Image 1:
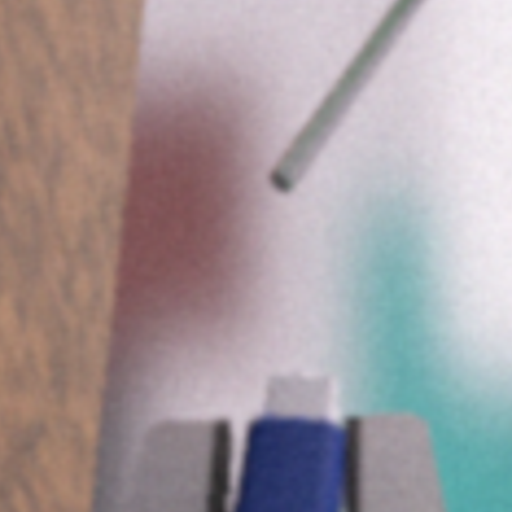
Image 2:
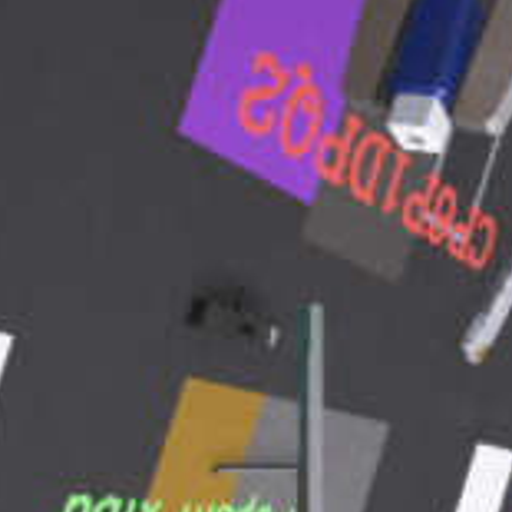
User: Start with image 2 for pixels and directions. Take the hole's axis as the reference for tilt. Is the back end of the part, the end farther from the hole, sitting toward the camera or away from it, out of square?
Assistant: Toward the camera
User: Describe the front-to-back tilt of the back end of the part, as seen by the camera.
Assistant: Leaning toward the camera
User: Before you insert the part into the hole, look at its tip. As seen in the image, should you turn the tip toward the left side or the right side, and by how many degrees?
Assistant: The right side, 17 degrees
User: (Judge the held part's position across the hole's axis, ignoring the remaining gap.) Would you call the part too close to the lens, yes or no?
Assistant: No
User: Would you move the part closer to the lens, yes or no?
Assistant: Yes
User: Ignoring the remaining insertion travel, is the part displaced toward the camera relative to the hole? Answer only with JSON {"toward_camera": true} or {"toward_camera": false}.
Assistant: {"toward_camera": false}
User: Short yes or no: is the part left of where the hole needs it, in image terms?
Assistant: Yes
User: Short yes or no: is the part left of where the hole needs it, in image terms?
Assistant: Yes
